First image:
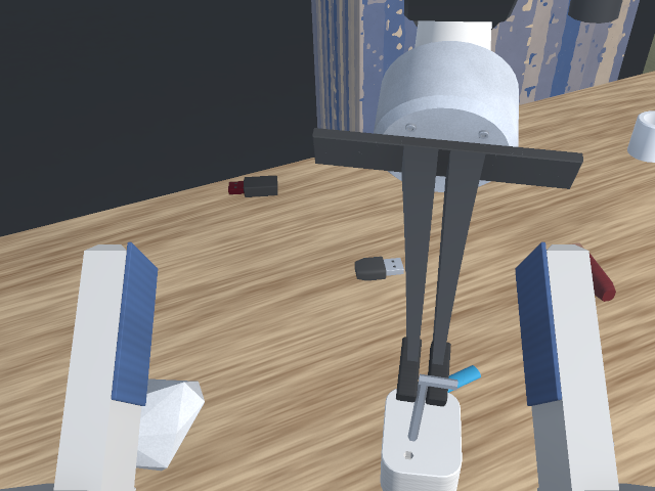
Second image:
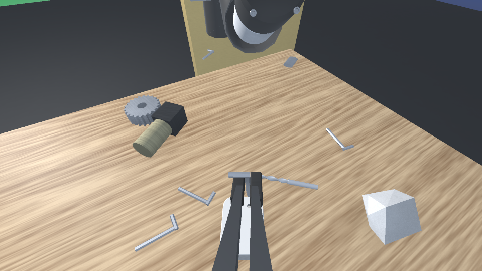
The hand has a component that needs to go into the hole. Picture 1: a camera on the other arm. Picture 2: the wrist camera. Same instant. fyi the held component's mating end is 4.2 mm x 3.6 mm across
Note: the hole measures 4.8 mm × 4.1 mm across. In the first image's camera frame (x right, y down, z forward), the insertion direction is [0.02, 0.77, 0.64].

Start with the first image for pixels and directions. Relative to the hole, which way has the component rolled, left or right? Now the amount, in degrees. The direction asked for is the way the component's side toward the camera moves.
Hard to tell from this view: probably between 17° left and 13° right. A closer look or another angle would help.
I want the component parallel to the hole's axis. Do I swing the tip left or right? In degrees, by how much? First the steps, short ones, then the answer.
Tip at [412, 437]
30 mm back along its center line: [422, 391]
If it were straight, that would be at [416, 394]
The difference has a component of 5.1 px right
At about 2.56 px/mm, that's 5.1 / 2.56 = 2.0 mm
Its upper end leans asin(2.0 / 30) = 4° that way, so its tip points left
Answer: 4° right
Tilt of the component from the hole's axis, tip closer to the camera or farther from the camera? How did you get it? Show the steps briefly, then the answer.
If it were straight, the component would be seen about 34° from end-on
It's seen about 38° from end-on
Its upper end leans 38 - 34 = 4° farther from the camera, so its tip points closer to the camera
Answer: Closer
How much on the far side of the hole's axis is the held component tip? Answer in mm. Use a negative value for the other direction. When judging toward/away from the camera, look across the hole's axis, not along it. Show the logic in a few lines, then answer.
The first image: tip at [412, 437], hole at [408, 455]
The second image: tip at [249, 194], hole at [249, 206]
Let g be the gap along the axis, d the offset away from the first image's camera, and s the offset to the right in the first image
s ≈ 1.1 mm
In the first image it looks 7.3 mm out along the axis: 0.54 g + 0.84 d = 7.3
In the second image it looks 8.8 mm out along the axis: 0.36 g - 0.93 d - 0.05 s = 8.8
Solving: g = 17.7 mm, d = -2.7 mm
Answer: -2.7
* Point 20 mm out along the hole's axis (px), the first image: [410, 429]
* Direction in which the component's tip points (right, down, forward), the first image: [-0.05, 0.80, 0.60]
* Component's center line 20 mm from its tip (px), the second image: [248, 184]
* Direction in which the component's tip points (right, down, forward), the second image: [0.06, 0.60, 0.79]
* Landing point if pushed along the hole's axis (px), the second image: [248, 203]
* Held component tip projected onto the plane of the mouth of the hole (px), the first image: [410, 460]
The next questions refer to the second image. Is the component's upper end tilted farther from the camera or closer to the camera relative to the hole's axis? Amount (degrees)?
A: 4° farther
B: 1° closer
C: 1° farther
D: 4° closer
D
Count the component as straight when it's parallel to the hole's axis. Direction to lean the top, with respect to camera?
Away from the camera.
